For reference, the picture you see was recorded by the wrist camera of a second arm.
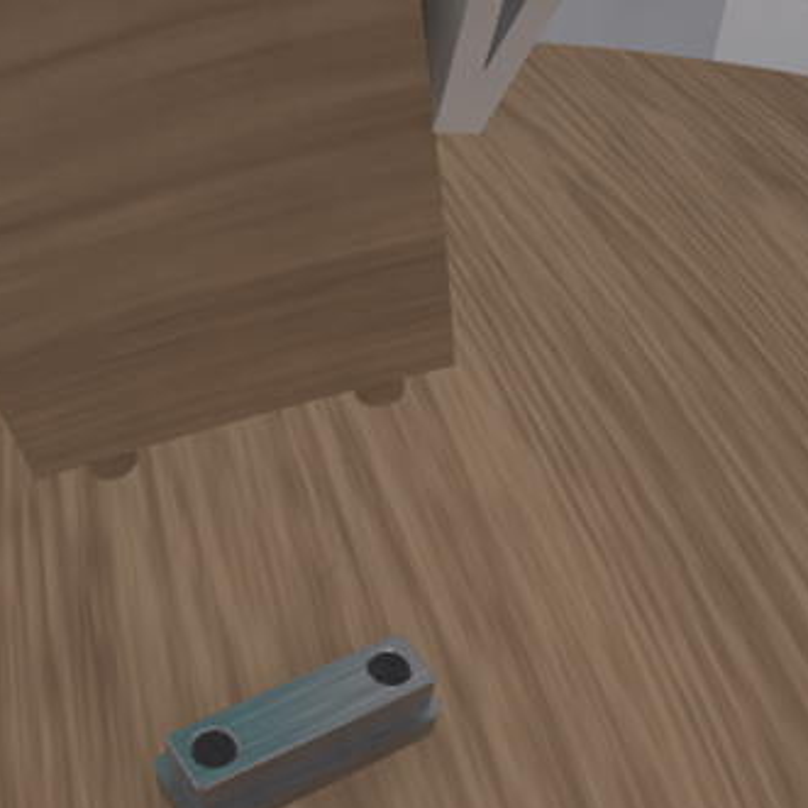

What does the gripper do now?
Tilt the held panel's tail end 11° right and 8° away from the camera, pivoting on its tip. Roll it 19° counterclockwise, as seen from its tail end. Move the held panel 9.9 mm right. Then push it straight in.
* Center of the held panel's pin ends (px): [246, 426]
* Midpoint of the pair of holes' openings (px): [305, 705]
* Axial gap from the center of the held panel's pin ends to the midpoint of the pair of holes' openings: 55.6 mm
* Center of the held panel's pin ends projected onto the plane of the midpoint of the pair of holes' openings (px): [242, 703]
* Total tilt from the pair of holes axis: 14°
